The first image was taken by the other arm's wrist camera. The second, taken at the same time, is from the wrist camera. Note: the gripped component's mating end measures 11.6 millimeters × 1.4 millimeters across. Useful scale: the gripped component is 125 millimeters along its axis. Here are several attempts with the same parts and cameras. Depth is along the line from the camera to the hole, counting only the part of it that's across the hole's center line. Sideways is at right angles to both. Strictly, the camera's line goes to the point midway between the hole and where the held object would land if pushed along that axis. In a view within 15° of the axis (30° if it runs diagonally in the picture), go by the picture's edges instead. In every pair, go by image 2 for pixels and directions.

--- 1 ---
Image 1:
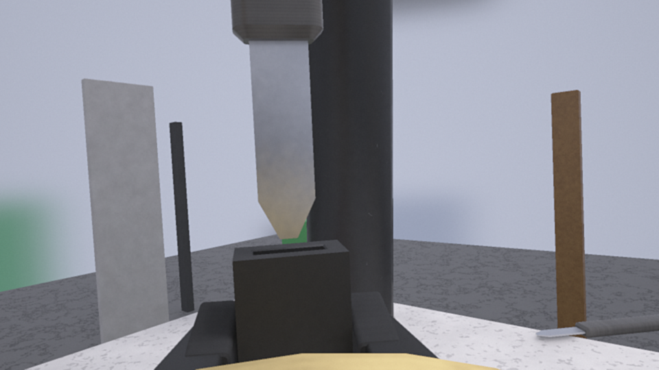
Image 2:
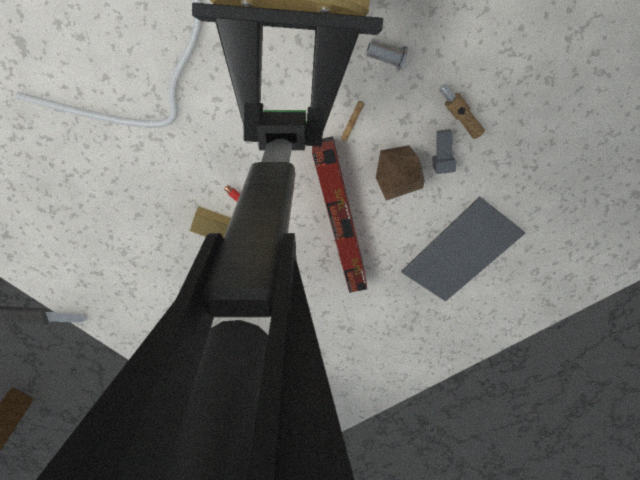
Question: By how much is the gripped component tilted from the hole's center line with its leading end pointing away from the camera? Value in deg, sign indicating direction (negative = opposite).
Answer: 0

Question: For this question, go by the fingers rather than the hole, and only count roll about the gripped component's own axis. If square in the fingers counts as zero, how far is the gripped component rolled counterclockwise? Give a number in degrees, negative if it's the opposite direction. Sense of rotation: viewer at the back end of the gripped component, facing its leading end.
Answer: 0

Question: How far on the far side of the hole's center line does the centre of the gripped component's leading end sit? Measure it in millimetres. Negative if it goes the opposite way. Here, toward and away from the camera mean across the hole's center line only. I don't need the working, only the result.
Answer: 0.0

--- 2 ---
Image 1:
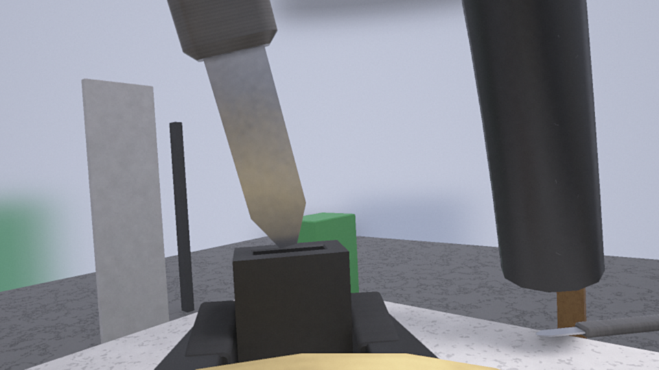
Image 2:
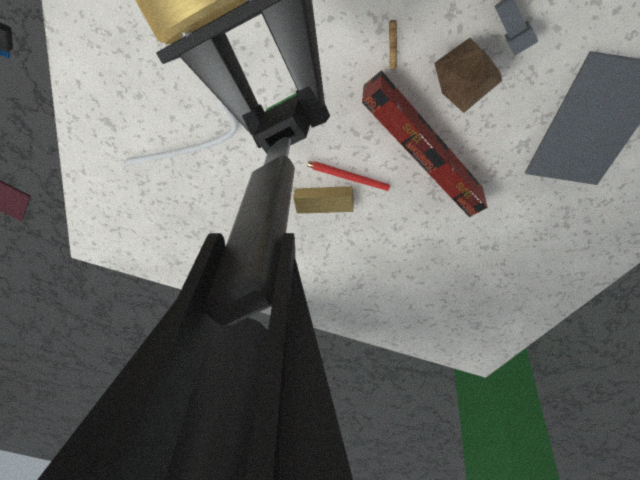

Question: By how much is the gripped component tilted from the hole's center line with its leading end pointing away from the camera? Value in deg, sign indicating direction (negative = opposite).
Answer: 14

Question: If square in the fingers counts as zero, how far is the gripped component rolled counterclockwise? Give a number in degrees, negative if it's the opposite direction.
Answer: 30

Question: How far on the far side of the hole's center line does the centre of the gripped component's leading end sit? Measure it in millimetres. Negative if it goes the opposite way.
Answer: 0.7

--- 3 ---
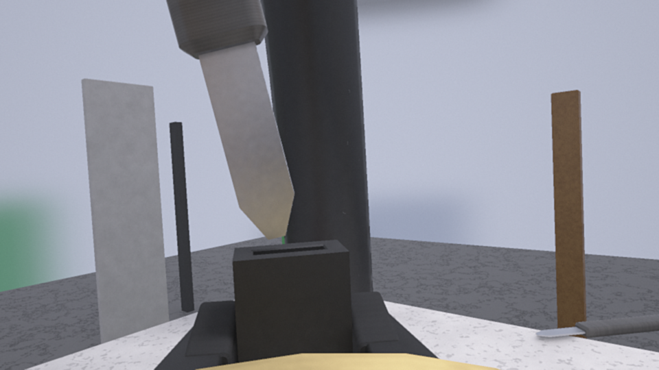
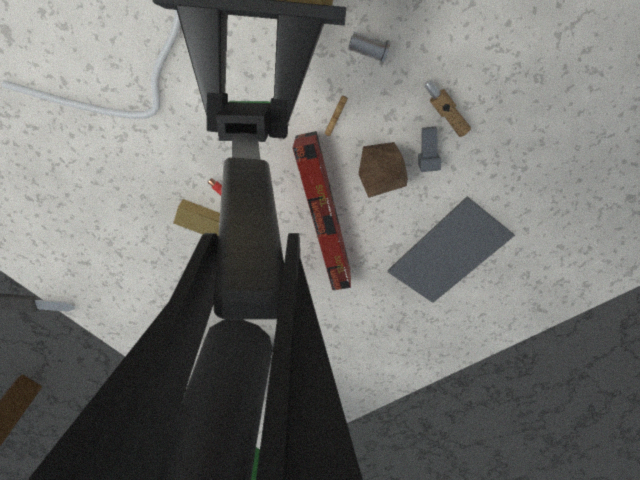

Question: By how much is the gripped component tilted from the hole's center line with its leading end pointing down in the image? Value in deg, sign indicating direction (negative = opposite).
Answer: -2

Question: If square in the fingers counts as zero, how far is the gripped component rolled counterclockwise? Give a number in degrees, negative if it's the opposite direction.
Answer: -9

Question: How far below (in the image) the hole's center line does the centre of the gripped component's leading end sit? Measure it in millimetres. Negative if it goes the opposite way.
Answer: 1.7

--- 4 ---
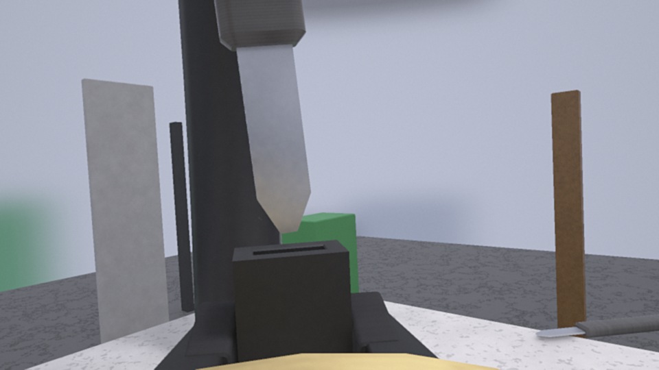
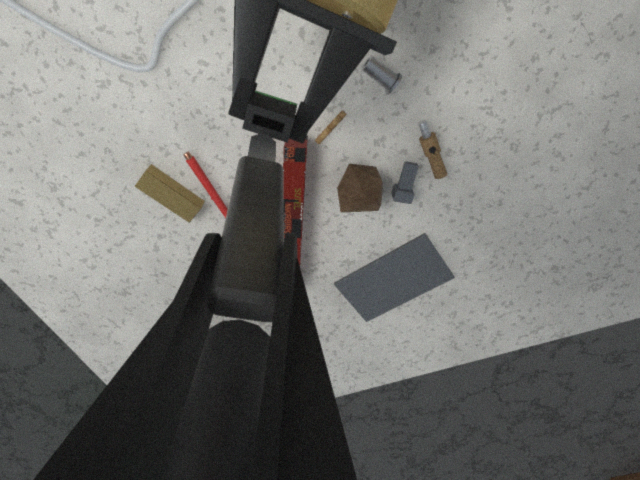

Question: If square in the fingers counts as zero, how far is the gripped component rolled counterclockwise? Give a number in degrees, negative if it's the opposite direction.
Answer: -15

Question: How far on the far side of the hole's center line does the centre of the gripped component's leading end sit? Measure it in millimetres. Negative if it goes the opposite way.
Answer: 5.0

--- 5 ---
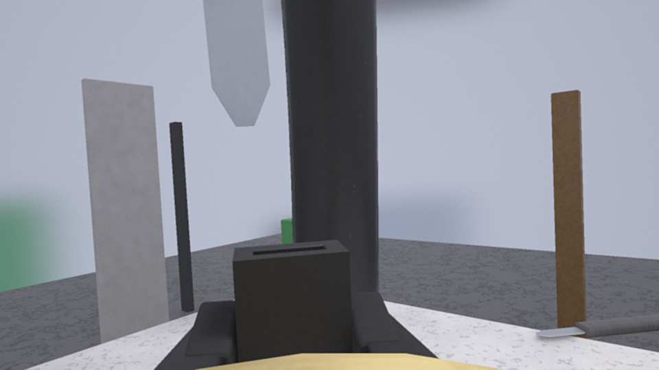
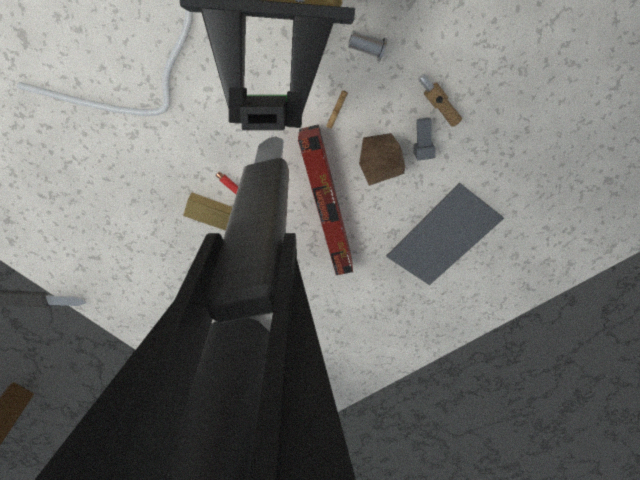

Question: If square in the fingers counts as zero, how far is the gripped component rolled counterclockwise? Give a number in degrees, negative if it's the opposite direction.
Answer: 13

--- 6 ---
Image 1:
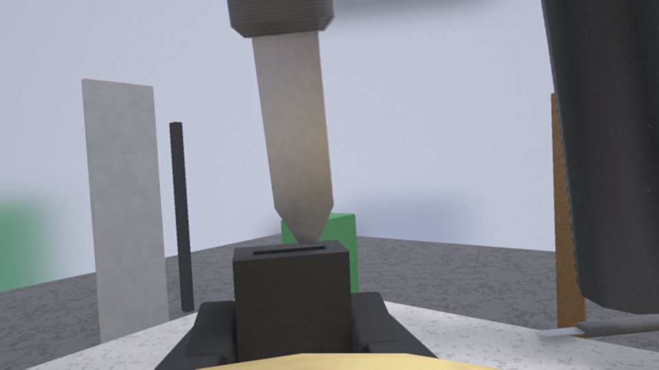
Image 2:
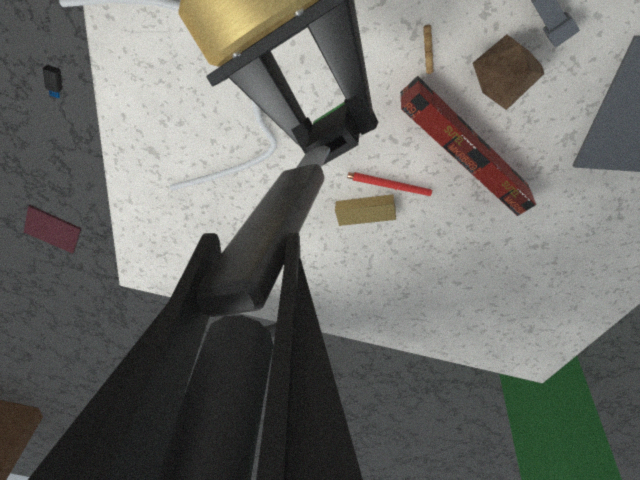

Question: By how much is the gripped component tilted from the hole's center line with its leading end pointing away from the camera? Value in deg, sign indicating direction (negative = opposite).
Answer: 12

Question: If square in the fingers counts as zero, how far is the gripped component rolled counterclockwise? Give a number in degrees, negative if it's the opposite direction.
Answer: 17
